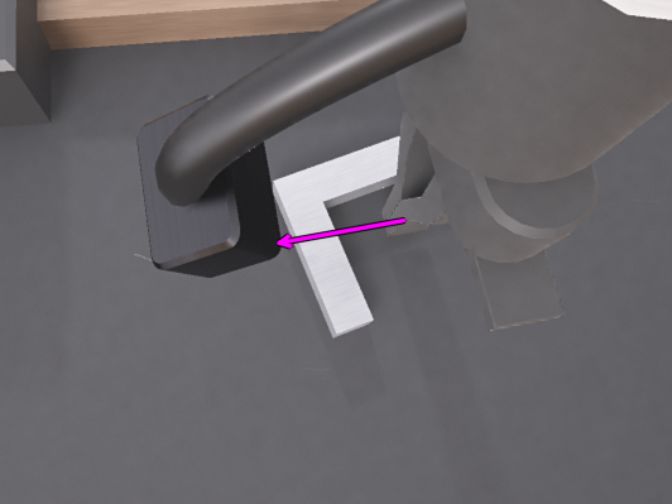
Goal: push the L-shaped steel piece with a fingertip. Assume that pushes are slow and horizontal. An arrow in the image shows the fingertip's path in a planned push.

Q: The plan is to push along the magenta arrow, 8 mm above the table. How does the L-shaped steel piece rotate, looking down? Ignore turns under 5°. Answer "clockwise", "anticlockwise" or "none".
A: clockwise
